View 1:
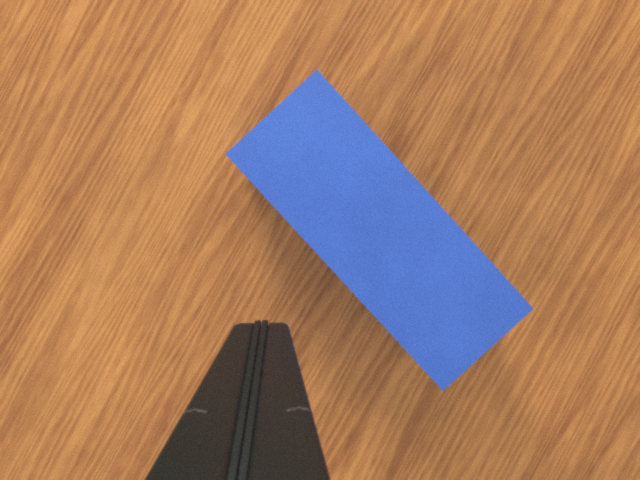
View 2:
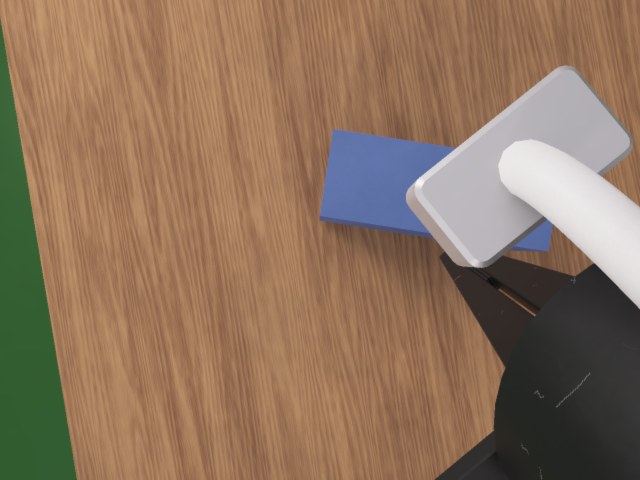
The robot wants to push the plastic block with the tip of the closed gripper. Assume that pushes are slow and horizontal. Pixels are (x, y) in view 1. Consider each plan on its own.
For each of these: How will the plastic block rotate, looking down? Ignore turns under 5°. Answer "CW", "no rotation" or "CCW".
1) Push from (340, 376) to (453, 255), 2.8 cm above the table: CCW
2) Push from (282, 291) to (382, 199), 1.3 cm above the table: CW
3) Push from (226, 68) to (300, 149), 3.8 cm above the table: no rotation
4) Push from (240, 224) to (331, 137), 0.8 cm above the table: CW
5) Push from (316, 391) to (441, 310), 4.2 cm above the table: CCW
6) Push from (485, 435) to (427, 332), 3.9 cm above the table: no rotation
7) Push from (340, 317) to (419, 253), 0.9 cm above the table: CCW
